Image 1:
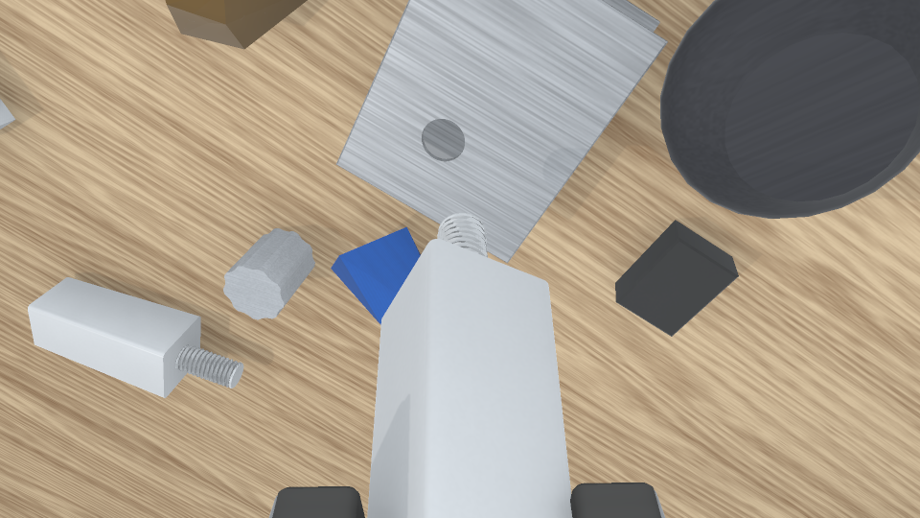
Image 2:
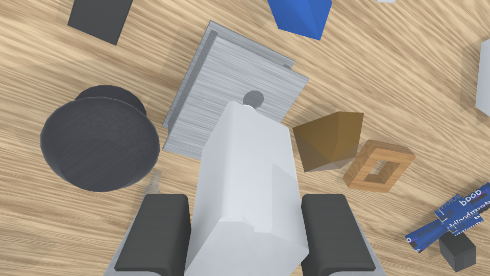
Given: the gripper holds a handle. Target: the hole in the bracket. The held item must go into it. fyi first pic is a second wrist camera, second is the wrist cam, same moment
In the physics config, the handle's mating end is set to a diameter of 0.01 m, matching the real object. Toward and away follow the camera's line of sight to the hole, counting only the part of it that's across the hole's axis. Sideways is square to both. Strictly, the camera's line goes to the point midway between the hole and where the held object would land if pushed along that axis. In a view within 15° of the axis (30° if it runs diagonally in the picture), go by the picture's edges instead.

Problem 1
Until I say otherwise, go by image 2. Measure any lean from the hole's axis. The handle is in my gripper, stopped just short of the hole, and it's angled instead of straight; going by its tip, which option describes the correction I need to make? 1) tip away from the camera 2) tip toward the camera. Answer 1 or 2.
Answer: 2
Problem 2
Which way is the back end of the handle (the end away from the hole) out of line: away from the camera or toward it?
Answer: Toward it
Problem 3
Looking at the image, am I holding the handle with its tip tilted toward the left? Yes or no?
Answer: No
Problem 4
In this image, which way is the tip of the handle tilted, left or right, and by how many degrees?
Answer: Right, 8 degrees
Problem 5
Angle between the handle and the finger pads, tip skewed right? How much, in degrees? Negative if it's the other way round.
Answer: 0
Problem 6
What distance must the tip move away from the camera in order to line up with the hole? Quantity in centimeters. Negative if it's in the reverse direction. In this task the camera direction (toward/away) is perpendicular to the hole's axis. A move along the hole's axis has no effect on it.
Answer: 1.18
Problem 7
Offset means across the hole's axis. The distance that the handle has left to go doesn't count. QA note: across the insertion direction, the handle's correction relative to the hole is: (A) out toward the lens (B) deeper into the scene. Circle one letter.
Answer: B
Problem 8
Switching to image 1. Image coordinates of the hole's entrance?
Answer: [443, 140]
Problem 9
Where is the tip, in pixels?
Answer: [461, 231]
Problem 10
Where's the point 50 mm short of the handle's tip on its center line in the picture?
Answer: [465, 449]
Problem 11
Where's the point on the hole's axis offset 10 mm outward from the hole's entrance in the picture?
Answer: [432, 156]
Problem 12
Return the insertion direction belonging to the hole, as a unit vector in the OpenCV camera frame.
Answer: [0.20, -0.52, 0.83]
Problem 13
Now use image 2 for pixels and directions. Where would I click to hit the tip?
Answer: [244, 115]
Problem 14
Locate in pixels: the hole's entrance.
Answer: [253, 100]
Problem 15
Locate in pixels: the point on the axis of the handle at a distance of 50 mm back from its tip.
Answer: [244, 195]
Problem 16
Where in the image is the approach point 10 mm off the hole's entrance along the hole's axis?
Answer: [258, 110]
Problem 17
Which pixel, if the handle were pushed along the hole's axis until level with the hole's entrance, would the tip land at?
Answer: [233, 85]
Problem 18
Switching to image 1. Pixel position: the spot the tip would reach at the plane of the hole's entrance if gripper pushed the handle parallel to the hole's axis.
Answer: [483, 178]
